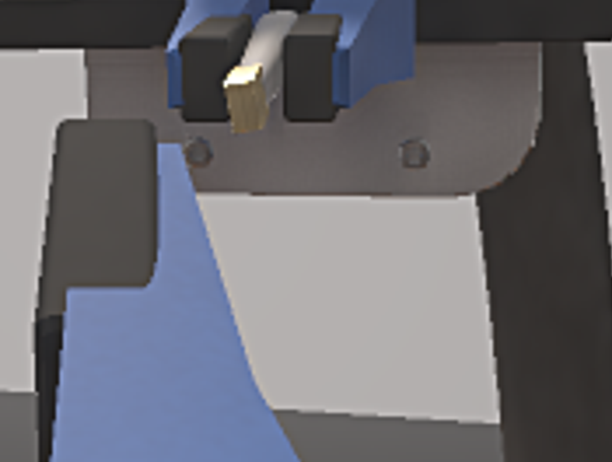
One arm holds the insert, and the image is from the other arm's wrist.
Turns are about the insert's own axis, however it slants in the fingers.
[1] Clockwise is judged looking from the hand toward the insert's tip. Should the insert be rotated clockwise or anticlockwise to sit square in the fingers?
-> anticlockwise
